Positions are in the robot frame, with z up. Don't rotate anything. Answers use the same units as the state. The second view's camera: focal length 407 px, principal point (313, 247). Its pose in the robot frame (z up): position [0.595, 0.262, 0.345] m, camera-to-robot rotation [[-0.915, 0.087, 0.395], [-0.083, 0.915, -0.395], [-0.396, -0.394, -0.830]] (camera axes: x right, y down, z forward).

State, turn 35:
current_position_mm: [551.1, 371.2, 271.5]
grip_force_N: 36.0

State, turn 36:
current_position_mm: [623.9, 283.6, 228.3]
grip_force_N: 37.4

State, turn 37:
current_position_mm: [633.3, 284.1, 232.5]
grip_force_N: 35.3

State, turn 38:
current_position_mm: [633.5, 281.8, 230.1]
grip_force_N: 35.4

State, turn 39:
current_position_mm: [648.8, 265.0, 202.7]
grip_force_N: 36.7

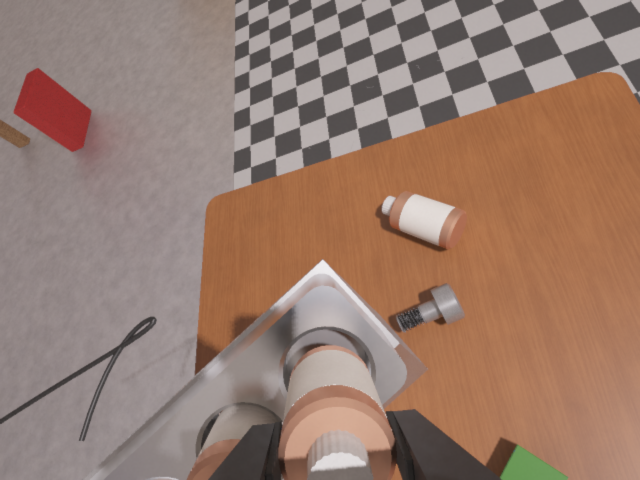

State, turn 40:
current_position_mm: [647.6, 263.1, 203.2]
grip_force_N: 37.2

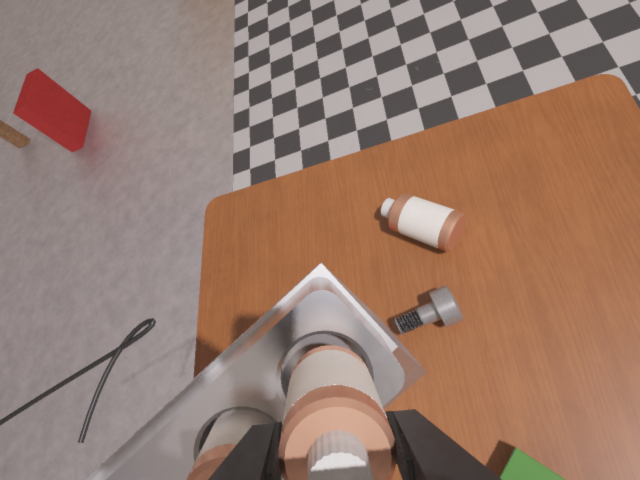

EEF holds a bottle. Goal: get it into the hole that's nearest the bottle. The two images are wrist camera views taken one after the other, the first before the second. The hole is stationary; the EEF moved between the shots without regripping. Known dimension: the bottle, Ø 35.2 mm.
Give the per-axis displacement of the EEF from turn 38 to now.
[14.1, -18.7, -26.9]
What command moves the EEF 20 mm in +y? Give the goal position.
[647.6, 283.1, 203.2]
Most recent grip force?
37.2 N
